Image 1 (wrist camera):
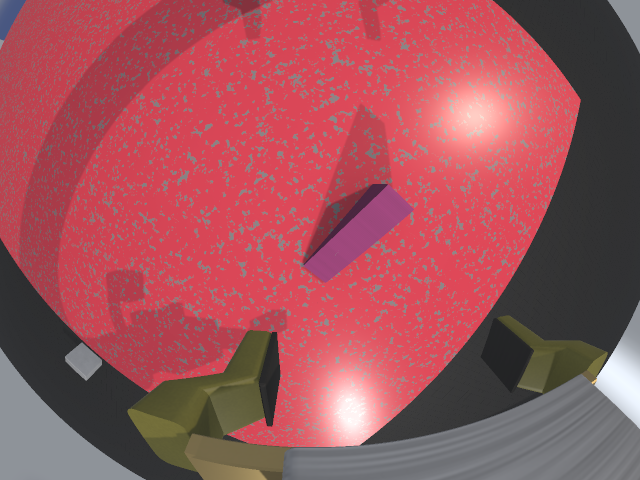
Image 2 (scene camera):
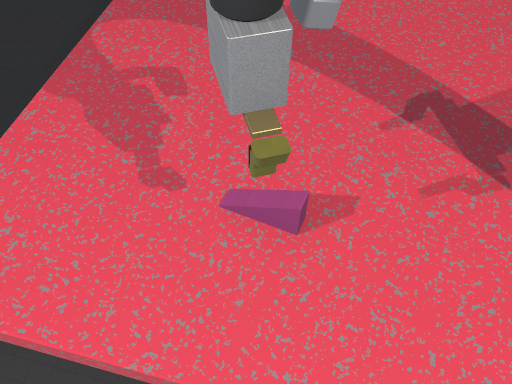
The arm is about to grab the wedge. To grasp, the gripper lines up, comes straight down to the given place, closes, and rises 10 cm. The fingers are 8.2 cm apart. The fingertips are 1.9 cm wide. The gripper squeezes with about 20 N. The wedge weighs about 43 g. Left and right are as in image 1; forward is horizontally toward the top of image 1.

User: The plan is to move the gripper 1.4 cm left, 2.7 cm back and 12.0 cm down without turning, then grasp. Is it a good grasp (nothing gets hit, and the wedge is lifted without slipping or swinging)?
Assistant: No.

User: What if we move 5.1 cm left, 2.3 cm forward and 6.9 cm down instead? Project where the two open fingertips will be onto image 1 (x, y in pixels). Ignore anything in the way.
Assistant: (208, 243) and (346, 244)

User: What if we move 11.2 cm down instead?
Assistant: (298, 259) and (403, 259)

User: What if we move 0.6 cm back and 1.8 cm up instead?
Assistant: (274, 404) and (505, 376)

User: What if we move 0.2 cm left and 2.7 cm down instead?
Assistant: (282, 316) and (454, 310)

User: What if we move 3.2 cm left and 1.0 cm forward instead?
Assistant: (190, 324) and (424, 327)

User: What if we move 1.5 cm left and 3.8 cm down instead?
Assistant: (257, 303) and (421, 302)

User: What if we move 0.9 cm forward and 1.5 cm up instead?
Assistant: (269, 362) and (515, 339)
